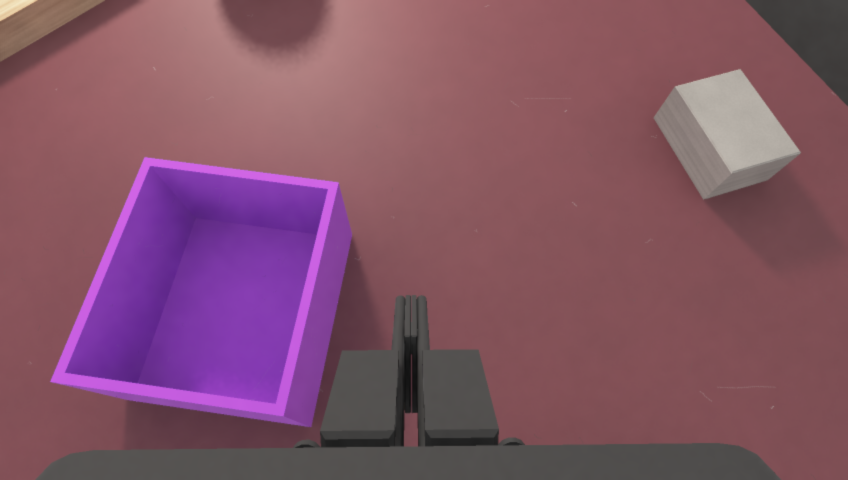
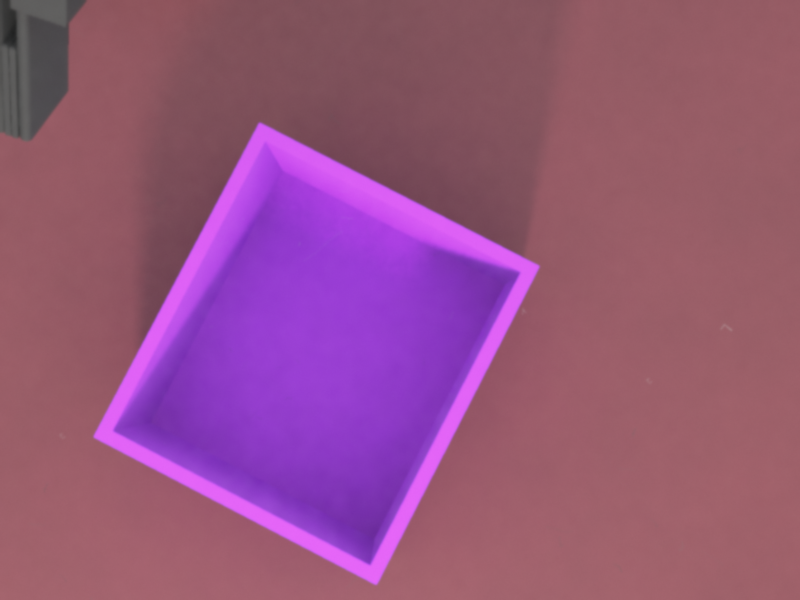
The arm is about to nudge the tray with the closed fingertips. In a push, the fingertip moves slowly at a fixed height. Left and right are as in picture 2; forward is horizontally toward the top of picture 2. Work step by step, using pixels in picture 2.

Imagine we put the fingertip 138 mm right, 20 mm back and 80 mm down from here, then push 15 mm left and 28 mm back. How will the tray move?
Center of mass: (324, 352)
Path: (535, 222) to (489, 311)
Looking along the push, its line passes 41 mm left of the center of mass.
Pushing on the left turns it clockwise.
Answer: It slides, and turns clockwise by about 15° (seen from above).
